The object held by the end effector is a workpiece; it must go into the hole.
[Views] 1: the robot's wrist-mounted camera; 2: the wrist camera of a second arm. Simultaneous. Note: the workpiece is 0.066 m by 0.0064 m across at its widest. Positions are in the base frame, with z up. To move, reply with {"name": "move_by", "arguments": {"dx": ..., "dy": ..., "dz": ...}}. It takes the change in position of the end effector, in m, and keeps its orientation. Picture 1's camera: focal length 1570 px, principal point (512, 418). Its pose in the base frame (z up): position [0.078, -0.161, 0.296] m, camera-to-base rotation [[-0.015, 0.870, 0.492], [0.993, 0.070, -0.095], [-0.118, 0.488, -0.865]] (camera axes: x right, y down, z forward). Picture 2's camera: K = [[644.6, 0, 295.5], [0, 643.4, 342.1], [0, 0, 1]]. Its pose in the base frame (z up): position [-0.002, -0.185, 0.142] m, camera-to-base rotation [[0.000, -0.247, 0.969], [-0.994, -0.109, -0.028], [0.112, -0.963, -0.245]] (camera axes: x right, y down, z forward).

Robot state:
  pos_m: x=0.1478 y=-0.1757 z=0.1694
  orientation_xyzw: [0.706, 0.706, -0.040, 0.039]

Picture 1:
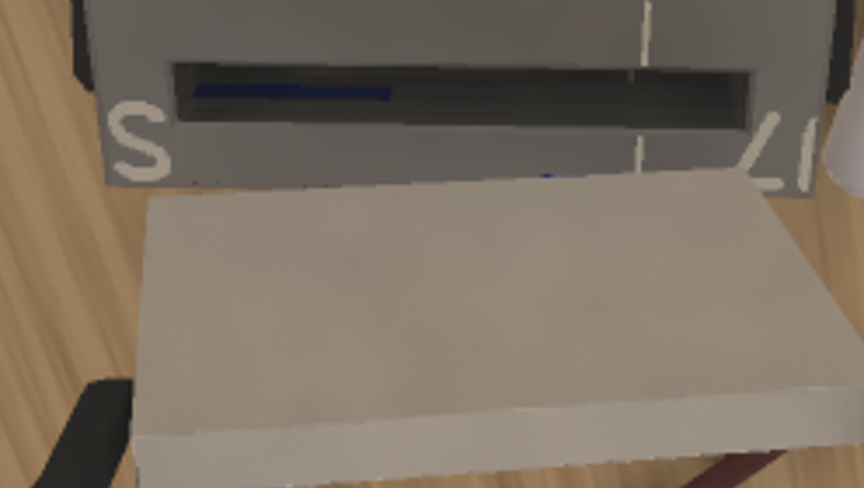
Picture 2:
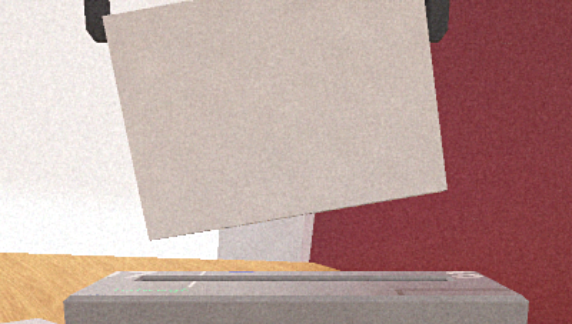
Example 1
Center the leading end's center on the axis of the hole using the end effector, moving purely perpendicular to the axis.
{"name": "move_by", "arguments": {"dx": -0.0084, "dy": 0.0004, "dz": 0.0000}}
